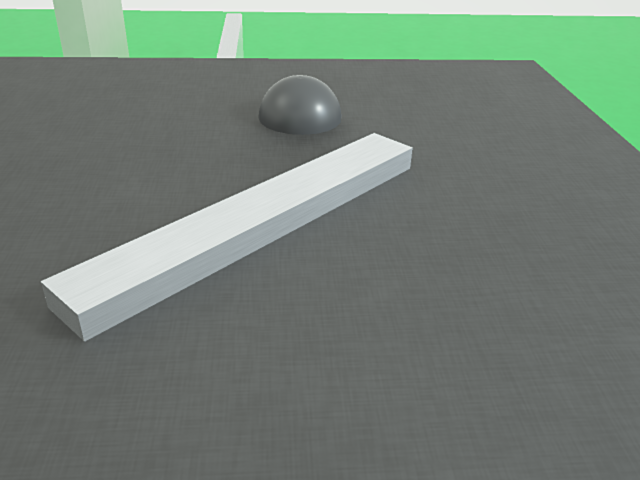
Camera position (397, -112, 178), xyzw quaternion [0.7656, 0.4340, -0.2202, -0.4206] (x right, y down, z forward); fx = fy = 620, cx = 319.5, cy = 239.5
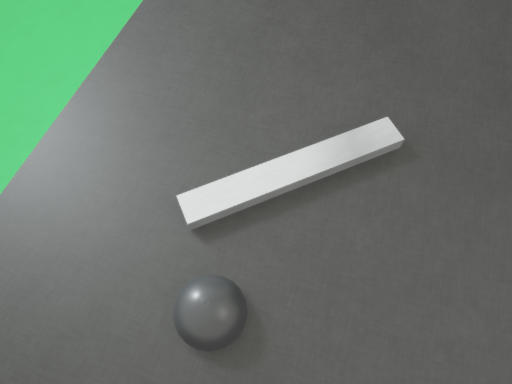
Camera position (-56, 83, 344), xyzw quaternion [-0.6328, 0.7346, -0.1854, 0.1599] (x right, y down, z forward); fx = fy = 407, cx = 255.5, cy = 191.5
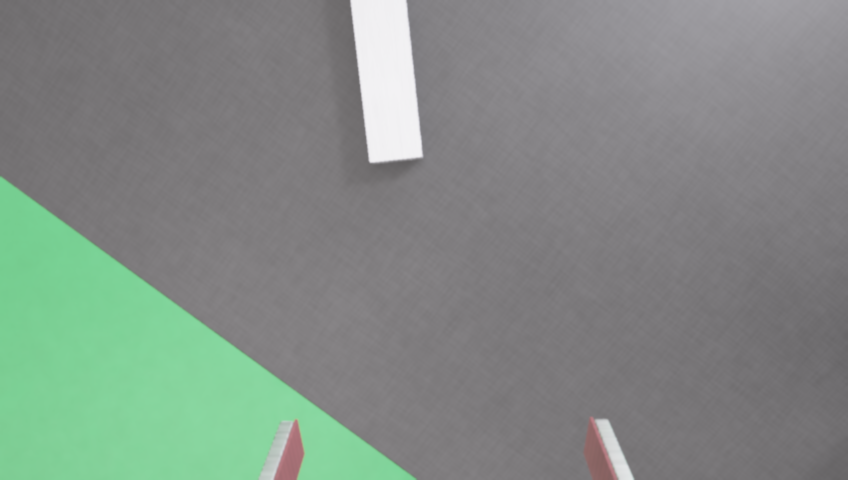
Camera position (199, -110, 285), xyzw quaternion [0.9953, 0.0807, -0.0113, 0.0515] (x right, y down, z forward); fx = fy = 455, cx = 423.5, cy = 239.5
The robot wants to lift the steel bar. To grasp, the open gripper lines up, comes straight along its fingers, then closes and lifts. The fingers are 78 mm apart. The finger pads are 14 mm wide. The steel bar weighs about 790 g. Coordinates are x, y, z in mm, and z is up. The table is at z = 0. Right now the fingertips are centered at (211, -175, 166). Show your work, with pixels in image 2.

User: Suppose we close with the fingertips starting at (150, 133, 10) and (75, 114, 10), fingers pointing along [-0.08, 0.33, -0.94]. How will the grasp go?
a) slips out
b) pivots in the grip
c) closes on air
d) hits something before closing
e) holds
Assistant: Open fingertips: (172, 176) and (198, 248)
Their height above the table: 10 mm
Way in: clear.
The fingers overlap it by 7 mm from their tips.
Width at the pads: 30 mm
Once gripped, the pads press on it head-on.
Weight: about 790 g
Center of mass: (294, 170)
That's more twist than the pads can resist.
Answer: b
